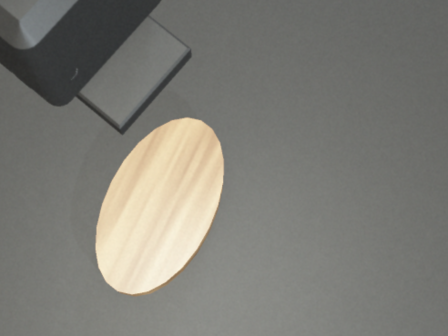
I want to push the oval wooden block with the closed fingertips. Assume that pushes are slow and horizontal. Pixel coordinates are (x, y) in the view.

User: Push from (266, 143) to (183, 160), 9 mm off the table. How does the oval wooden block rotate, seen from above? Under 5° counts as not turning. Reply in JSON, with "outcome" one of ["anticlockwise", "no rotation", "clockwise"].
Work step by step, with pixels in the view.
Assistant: In the view, it goes mostly left.
The center of mass is at (161, 206).
The push's line passes above the center of mass.
Pushing left, above the center of mass, turns it counterclockwise.
Answer: {"outcome": "anticlockwise"}
